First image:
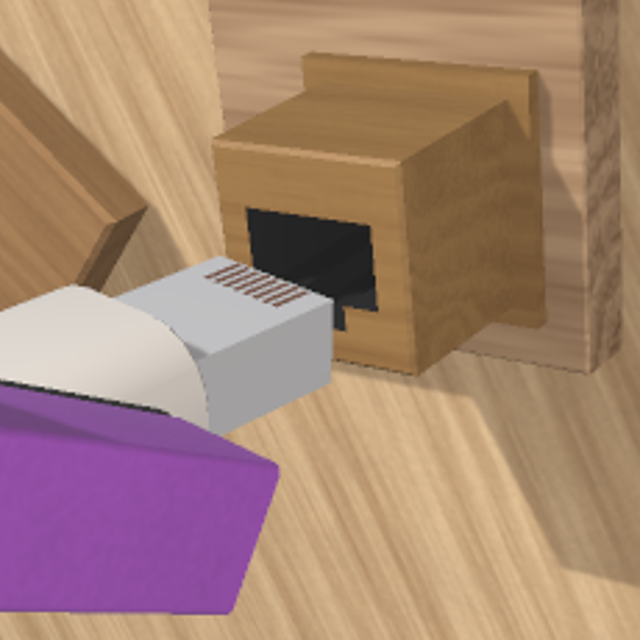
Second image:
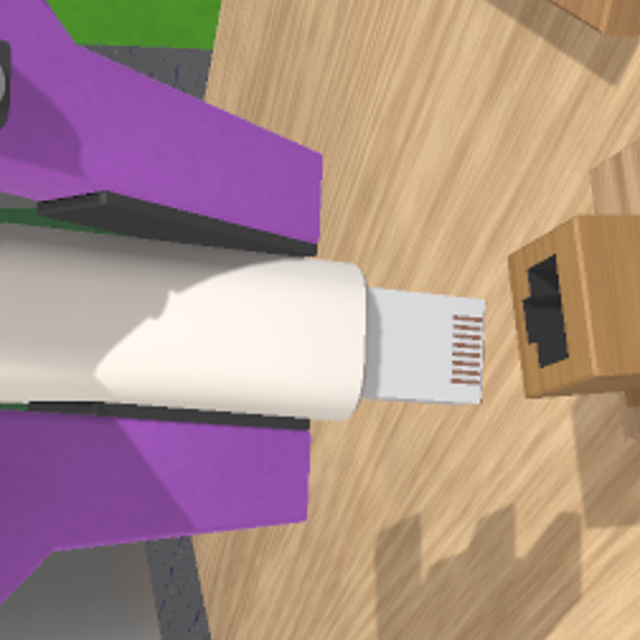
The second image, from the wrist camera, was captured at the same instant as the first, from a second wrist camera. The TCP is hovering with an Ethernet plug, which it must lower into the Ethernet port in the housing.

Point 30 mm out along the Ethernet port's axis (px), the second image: x=302, y=324
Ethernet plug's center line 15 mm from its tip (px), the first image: x=129, y=382
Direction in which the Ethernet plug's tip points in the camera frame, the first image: [0.69, -0.41, 0.60]
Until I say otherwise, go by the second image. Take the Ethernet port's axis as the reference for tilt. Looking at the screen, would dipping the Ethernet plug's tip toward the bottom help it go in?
No
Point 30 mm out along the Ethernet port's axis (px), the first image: x=61, y=412
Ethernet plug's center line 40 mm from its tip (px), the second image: x=114, y=322
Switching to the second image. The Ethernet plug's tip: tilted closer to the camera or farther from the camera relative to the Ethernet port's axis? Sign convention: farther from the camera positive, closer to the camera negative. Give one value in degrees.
2
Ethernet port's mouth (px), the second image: x=547, y=312
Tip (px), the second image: x=471, y=353
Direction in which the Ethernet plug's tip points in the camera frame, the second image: [0.91, 0.04, 0.41]
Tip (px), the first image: x=277, y=317
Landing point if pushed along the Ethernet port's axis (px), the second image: x=551, y=348
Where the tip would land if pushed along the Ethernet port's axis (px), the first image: x=355, y=267
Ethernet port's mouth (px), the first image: x=311, y=259
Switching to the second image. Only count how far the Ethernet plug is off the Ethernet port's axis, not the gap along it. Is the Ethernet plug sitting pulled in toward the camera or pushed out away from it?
Pulled in toward the camera, 1 mm.
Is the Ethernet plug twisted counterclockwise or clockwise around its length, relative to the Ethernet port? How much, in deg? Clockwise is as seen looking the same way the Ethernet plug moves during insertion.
Clockwise, 7 degrees
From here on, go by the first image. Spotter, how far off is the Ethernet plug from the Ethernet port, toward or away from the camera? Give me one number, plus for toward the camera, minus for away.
+4 mm
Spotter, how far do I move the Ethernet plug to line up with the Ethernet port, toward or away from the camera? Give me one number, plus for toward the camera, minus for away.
-4 mm
